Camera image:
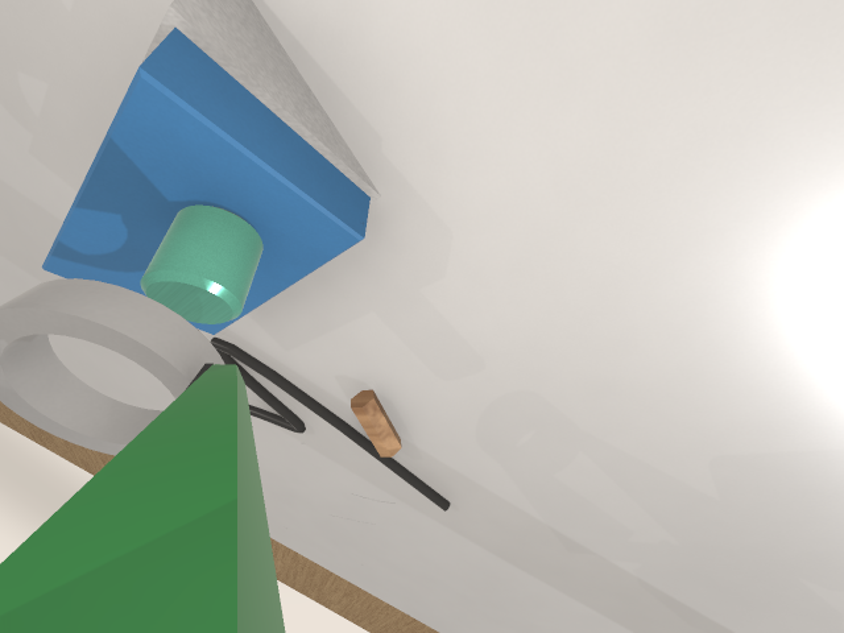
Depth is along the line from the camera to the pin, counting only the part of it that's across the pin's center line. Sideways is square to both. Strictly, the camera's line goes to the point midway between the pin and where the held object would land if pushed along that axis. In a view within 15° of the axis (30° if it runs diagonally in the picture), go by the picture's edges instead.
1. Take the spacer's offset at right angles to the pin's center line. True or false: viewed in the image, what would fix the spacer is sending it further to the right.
True
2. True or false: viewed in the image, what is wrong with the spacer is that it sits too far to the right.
False
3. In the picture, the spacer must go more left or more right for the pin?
More right
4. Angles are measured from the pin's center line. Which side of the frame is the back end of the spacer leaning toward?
Left
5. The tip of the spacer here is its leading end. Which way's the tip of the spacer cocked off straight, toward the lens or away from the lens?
Away
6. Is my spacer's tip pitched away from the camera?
Yes.
